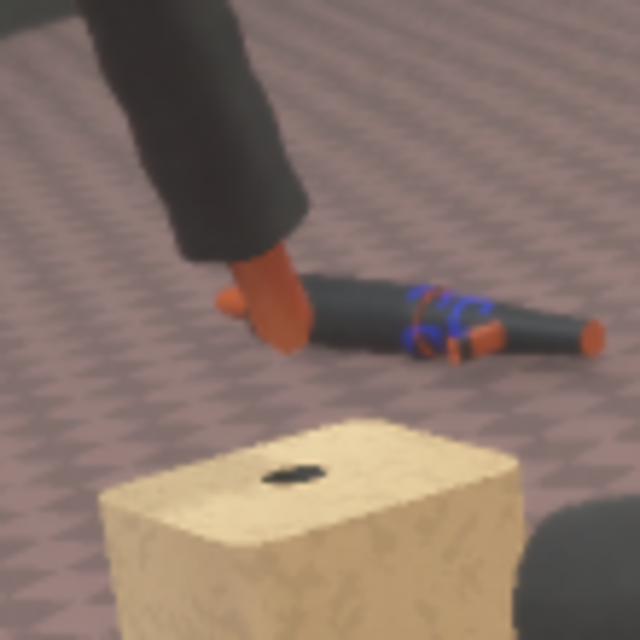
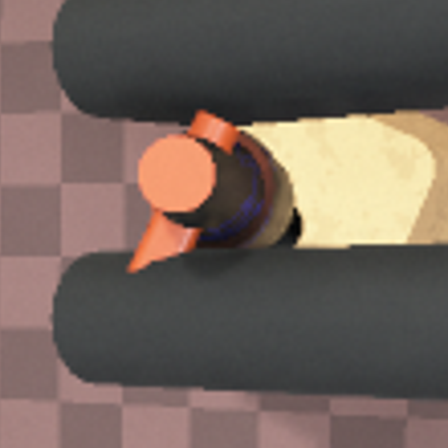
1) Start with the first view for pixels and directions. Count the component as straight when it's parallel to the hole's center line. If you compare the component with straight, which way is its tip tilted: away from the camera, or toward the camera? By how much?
Away from the camera, 17 degrees

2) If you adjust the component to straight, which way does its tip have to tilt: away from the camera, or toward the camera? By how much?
Toward the camera, 17 degrees

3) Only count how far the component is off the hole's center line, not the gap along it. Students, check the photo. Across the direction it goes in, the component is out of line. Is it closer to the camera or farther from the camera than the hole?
Closer

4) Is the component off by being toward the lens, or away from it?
Toward the lens, 1.9 mm.

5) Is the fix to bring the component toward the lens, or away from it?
Away from the lens, 1.9 mm.

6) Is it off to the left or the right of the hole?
right

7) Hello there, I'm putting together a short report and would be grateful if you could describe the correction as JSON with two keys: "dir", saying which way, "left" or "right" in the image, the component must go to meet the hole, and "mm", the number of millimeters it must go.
{"dir": "left", "mm": 1.2}

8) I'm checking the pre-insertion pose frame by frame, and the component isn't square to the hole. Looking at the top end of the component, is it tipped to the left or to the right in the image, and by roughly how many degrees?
To the left, about 13°
